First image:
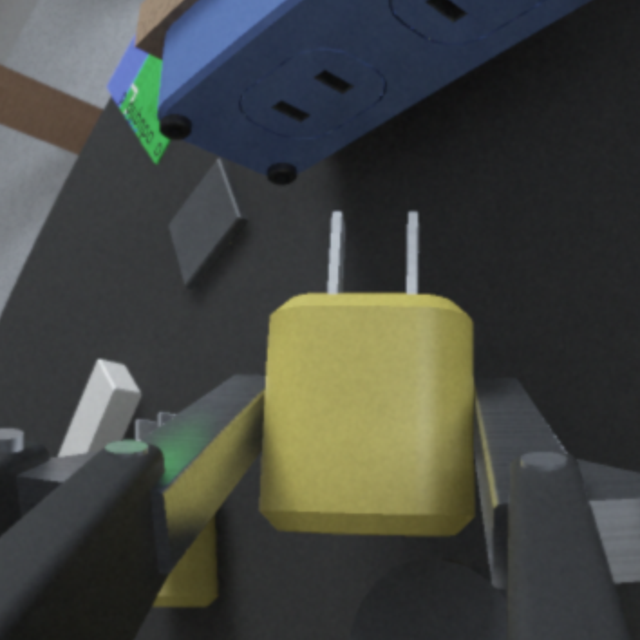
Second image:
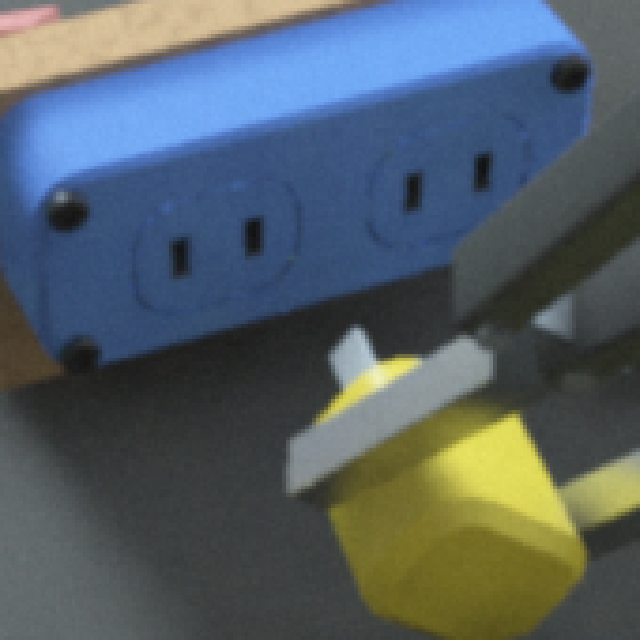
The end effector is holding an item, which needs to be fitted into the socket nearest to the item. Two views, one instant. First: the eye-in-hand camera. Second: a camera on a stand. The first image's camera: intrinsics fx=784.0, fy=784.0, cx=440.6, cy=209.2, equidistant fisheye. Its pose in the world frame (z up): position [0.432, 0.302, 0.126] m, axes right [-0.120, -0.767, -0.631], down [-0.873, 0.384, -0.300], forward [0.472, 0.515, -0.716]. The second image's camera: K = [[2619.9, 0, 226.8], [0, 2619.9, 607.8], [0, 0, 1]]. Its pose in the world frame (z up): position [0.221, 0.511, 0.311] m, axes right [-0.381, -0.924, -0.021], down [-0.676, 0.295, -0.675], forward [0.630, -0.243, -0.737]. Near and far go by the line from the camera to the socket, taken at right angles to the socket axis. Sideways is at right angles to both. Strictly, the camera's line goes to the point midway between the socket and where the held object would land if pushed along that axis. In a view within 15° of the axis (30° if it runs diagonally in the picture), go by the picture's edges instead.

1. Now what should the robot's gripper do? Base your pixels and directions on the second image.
Swing the item's tail end 7° right and 4° away from the camera, pivoting on its tip. Twist it 39° counterclockwise, as seen from its tail end. Move the item 11.4 mm left and 6.6 mm toward the camera. Then push it straight in.
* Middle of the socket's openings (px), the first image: [312, 97]
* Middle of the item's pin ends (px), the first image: [376, 218]
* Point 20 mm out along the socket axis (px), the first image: [315, 182]
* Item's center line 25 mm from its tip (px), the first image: [371, 362]
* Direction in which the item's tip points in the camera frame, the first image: [0.00, -0.91, 0.41]
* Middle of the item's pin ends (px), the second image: [375, 356]
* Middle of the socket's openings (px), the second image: [217, 247]
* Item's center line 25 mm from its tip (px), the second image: [423, 462]
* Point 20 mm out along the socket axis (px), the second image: [265, 323]
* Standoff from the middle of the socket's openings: 32.8 mm
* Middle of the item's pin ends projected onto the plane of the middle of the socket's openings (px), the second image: [291, 233]
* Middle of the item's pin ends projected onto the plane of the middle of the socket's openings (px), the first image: [363, 68]
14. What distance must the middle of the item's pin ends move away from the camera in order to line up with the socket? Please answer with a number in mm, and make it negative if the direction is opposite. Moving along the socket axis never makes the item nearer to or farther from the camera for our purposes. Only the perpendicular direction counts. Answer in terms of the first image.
8.1
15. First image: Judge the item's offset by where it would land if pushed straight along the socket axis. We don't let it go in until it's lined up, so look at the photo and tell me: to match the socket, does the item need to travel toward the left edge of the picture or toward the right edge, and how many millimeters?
Toward the left edge, 10.4 mm
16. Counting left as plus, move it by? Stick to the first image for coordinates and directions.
10.4 mm
